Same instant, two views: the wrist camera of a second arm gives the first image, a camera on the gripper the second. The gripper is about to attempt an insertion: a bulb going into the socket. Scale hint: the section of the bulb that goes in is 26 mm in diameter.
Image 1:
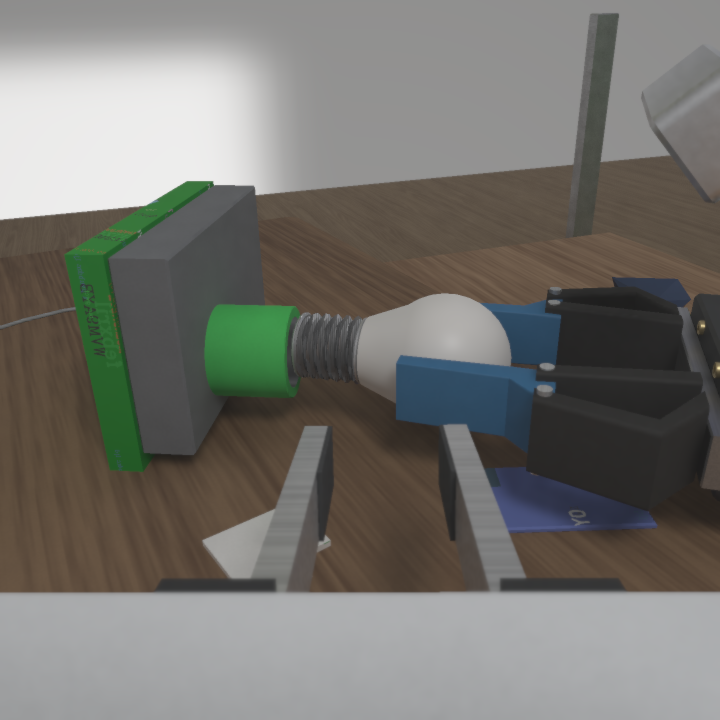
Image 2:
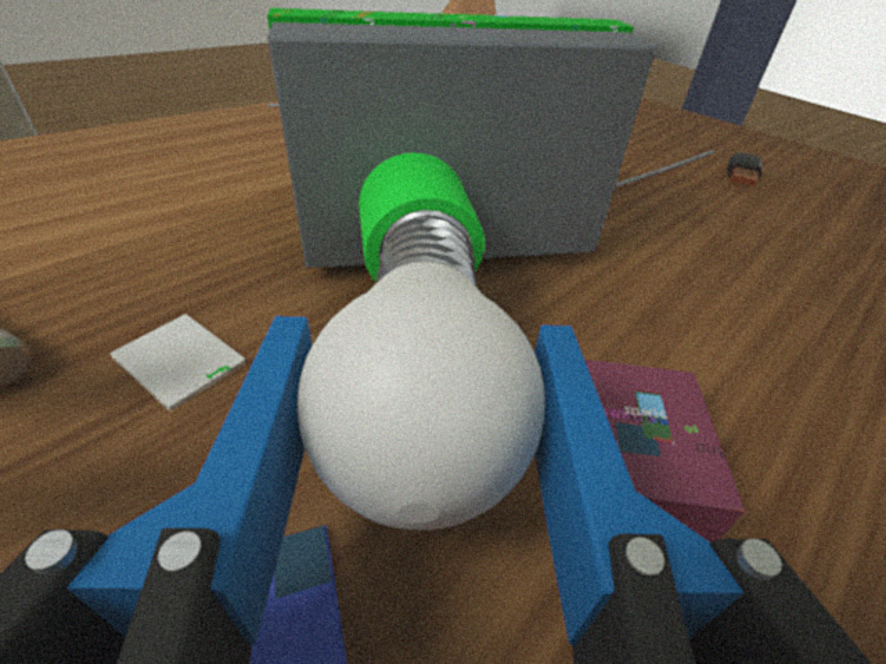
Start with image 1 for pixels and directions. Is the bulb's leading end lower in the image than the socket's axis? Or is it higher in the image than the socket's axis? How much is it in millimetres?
3.1 mm higher

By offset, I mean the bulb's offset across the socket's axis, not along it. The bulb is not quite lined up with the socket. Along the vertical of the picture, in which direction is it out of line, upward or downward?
Upward

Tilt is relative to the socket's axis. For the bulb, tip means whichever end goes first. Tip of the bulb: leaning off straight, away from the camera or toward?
Away

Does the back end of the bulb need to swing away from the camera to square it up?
Yes

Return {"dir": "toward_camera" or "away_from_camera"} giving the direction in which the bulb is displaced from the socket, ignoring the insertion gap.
{"dir": "toward_camera"}

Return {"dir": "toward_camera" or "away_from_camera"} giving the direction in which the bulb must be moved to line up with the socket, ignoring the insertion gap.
{"dir": "away_from_camera"}
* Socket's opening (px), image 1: [294, 352]
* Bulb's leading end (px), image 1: [301, 344]
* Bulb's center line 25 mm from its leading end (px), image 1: [364, 350]
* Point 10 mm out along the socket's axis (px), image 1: [319, 352]
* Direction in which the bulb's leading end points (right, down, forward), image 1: [-0.96, -0.10, 0.26]
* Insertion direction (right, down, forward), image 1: [-0.99, -0.03, 0.11]
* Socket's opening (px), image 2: [425, 253]
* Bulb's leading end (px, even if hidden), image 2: [427, 248]
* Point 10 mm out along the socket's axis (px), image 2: [431, 272]
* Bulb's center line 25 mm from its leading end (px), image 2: [426, 303]
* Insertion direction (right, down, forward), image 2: [-0.18, -0.66, 0.73]
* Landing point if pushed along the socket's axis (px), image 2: [426, 243]
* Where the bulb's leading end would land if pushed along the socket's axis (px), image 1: [294, 344]
